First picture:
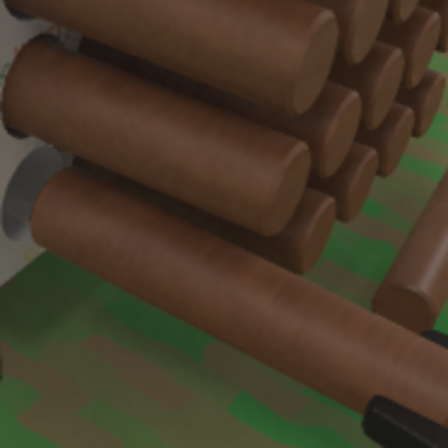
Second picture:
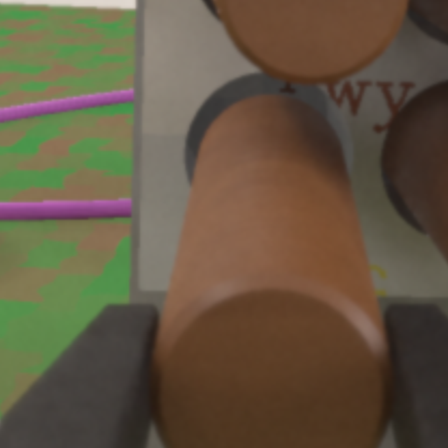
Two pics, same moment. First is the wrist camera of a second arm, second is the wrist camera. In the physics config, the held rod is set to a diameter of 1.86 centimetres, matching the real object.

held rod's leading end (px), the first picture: (55, 205)
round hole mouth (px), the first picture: (32, 193)
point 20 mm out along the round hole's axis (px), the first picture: (112, 228)
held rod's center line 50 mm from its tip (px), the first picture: (255, 307)
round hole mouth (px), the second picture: (268, 155)
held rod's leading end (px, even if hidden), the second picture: (271, 166)
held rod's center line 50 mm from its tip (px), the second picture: (271, 258)
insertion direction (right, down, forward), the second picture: [-0.06, -0.23, 0.97]
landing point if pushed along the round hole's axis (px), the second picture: (268, 159)
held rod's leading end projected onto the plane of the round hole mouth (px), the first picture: (32, 195)

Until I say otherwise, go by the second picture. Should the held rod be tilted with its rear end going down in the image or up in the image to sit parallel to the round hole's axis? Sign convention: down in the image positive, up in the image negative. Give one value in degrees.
-1

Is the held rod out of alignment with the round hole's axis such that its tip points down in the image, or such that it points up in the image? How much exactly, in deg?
up, 1 degree
